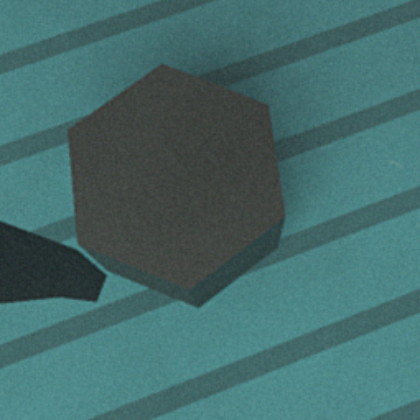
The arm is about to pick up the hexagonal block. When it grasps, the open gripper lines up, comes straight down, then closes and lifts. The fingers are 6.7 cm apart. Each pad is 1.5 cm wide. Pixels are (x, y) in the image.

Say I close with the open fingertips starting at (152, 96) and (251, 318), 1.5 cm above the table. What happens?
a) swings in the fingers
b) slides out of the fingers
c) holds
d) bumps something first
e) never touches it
c
